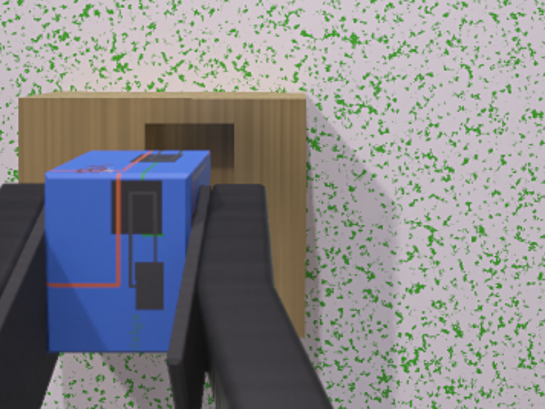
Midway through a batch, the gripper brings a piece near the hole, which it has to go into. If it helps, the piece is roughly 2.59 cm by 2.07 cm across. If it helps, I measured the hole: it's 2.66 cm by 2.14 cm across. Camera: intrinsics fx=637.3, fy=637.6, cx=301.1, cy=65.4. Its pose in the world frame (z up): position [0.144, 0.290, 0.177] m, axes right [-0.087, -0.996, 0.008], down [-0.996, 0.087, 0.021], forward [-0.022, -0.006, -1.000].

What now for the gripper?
It's lined up and straight, so push it straight in.
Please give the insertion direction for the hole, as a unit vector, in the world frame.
[0.00, 0.00, -1.00]
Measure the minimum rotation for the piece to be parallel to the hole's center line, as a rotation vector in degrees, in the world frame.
[0, 0, 0]
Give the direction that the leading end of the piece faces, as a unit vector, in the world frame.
[0.00, 0.00, -1.00]
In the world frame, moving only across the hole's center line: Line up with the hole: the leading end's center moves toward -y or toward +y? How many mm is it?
0.0 mm
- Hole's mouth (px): (189, 178)
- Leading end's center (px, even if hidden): (151, 223)
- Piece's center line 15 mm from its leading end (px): (129, 249)
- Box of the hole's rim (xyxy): [144, 123, 234, 234]
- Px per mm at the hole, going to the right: 4.2
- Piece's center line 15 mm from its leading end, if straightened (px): (129, 249)
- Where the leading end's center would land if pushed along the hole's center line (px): (189, 178)
